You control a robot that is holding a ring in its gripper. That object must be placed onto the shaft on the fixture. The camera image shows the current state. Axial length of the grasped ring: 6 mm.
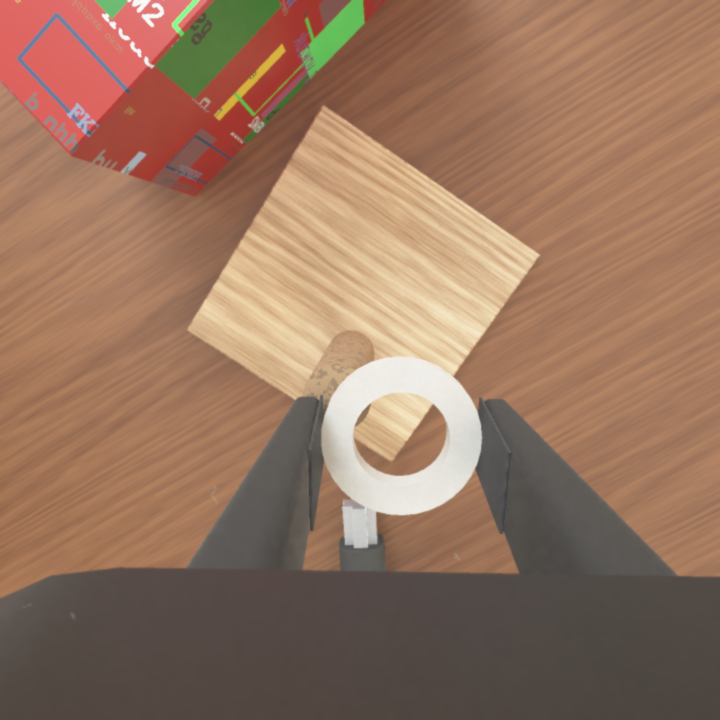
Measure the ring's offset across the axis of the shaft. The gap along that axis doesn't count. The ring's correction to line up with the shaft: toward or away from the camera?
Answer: Toward
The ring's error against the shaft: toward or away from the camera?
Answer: Away
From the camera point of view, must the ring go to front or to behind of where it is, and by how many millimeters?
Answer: To front, 7 mm
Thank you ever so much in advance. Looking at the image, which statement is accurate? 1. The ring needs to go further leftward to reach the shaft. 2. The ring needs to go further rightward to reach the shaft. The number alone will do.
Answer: 1
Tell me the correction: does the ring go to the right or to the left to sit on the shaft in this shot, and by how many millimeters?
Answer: To the left, 16 millimeters
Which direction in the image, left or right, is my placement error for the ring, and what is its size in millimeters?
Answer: Right, 16 mm
